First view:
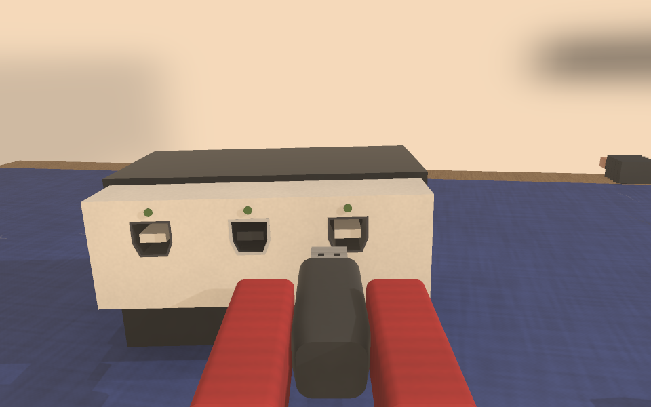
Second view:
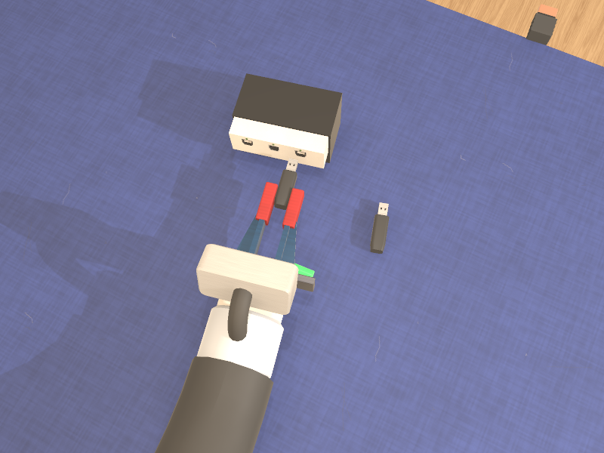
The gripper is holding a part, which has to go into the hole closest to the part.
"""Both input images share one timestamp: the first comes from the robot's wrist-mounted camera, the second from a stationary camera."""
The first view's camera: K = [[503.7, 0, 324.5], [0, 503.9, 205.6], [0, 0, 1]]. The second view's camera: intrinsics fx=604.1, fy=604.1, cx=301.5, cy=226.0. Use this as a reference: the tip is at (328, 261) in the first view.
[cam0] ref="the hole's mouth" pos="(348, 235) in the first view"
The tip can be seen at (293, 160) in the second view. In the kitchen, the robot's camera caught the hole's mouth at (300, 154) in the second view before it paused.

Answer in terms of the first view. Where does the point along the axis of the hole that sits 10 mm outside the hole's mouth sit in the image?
(350, 250)

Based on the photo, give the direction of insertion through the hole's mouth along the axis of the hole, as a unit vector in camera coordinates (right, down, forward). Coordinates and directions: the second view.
[0.25, -0.91, 0.34]

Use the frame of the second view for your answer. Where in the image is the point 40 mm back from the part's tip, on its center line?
(281, 202)

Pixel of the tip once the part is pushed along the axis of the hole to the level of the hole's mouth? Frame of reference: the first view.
(328, 252)

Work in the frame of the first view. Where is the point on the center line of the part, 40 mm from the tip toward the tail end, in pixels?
(331, 355)

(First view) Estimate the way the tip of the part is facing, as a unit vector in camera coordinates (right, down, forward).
[0.00, -0.26, 0.97]

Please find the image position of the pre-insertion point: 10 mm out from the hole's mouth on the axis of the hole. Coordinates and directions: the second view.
(297, 164)

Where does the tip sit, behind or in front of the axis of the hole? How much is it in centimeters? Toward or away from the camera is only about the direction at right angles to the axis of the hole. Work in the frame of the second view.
Behind, 0.50 cm

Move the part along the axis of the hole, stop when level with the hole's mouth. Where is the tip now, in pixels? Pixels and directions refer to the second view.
(295, 155)

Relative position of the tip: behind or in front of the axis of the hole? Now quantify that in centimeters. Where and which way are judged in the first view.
Behind, 0.41 cm

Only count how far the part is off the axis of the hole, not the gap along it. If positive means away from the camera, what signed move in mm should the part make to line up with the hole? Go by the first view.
-4.1 mm
